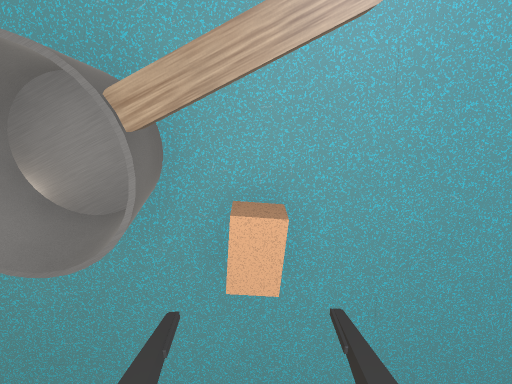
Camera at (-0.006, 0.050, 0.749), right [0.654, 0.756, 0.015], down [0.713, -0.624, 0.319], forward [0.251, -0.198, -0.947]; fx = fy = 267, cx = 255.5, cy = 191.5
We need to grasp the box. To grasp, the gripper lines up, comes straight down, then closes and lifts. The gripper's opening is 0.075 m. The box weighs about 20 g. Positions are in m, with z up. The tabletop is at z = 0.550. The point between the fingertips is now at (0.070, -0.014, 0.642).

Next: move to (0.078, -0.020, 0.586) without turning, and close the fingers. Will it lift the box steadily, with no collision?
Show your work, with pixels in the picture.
Open fingertips: (202, 265) and (307, 263)
Their height above the table: 0.036 m
Way in: clear.
Between the pads: nothing. They close 0.006 m short of it.
Answer: No

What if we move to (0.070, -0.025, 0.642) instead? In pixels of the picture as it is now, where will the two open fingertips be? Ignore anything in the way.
(164, 326) and (311, 322)

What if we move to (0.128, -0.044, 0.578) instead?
(226, 316) and (319, 314)

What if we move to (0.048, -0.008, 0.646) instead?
(153, 285) and (315, 281)

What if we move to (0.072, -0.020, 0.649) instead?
(170, 334) and (326, 330)
